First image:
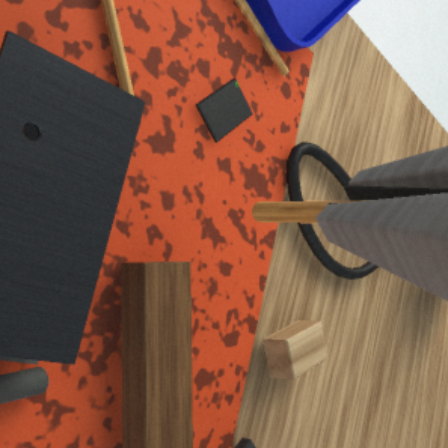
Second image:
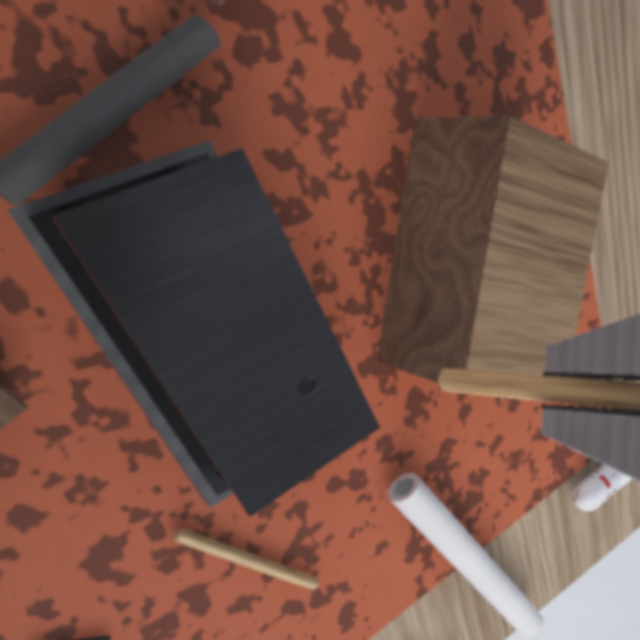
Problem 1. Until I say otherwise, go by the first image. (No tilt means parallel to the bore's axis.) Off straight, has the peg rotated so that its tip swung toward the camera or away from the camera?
Away from the camera
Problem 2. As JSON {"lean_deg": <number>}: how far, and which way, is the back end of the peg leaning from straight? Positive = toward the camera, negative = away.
{"lean_deg": 7}
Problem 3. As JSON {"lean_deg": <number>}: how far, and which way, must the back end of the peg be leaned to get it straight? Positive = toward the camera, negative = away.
{"lean_deg": -7}
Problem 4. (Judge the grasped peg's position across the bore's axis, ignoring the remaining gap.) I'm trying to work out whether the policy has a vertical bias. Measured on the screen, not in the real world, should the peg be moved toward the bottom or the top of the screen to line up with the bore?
Top
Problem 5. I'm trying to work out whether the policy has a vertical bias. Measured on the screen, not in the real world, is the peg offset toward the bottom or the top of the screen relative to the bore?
Bottom
